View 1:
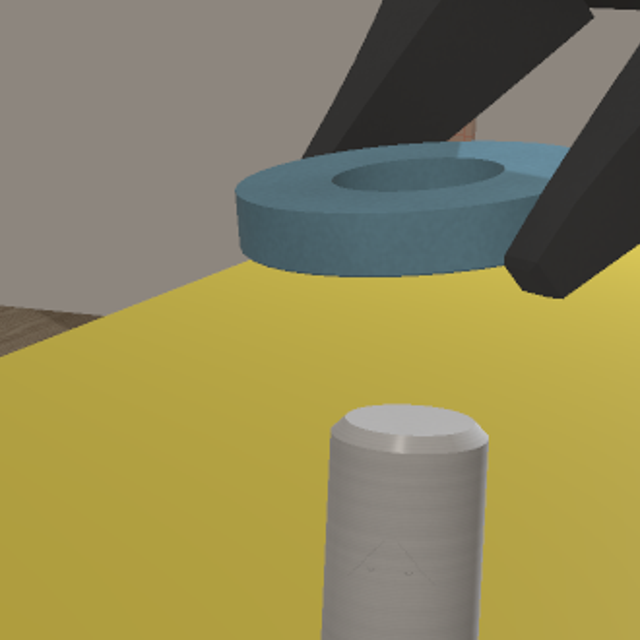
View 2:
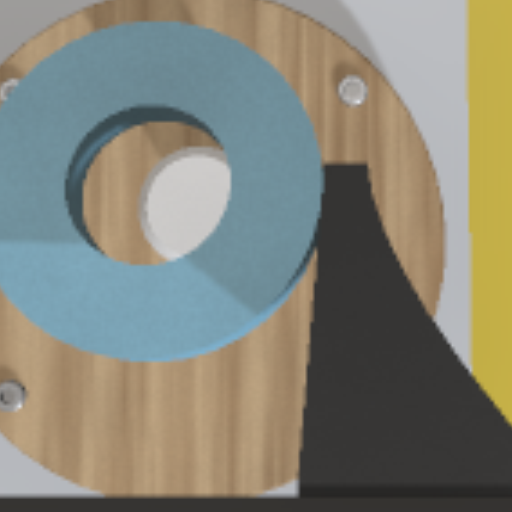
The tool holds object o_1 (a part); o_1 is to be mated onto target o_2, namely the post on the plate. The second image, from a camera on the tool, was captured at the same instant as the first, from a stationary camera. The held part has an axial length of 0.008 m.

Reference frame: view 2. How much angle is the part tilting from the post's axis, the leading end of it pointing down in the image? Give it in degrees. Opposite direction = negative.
+8

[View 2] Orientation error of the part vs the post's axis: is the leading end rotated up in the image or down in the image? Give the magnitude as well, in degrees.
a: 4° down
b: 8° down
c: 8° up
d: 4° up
b
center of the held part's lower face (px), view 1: (422, 232)
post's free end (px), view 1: (410, 419)
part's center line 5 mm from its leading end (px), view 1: (419, 195)
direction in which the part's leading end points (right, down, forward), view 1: [0.07, 0.98, 0.16]
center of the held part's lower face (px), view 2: (160, 195)
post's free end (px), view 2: (197, 206)
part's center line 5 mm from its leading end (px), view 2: (152, 188)
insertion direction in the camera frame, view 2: [0.00, 0.07, 1.00]
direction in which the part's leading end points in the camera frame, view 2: [0.00, 0.21, 0.98]
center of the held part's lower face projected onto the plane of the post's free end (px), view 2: (193, 206)
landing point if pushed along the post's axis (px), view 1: (413, 420)
